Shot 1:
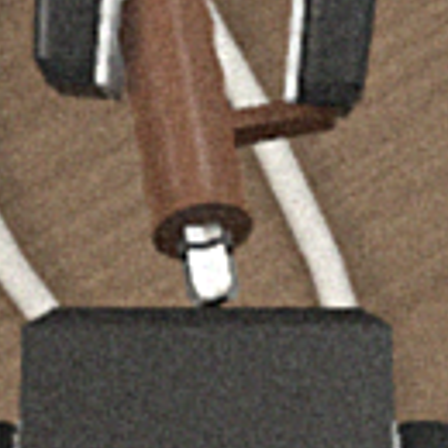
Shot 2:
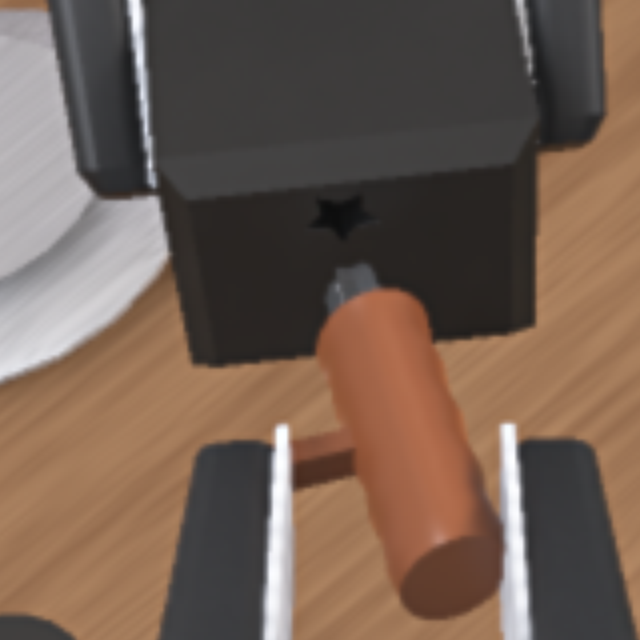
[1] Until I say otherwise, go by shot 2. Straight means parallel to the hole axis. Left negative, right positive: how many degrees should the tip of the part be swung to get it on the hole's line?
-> 10°
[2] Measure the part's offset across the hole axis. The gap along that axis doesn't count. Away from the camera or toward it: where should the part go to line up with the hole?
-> Toward it
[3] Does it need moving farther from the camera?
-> No.
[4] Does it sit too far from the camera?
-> Yes.
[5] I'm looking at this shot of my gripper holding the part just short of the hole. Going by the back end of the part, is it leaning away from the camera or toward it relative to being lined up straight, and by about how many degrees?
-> Away from the camera, 3°
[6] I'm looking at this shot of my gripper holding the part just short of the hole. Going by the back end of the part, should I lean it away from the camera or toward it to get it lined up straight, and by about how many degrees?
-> Toward the camera, 3°
